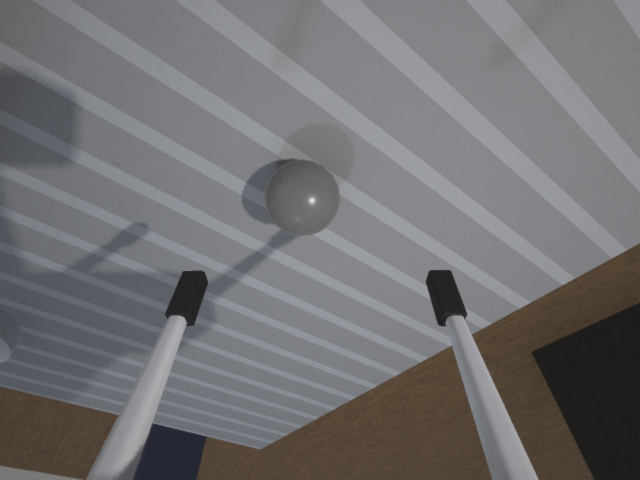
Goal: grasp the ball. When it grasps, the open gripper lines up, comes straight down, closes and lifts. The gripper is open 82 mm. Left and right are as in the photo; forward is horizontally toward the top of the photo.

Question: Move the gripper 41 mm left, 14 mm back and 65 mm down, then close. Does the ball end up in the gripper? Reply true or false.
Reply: false

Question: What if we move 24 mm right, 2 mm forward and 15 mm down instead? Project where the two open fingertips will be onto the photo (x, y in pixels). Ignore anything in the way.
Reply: (273, 246) and (479, 245)

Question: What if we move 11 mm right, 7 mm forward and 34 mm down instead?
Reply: (248, 207) and (438, 206)
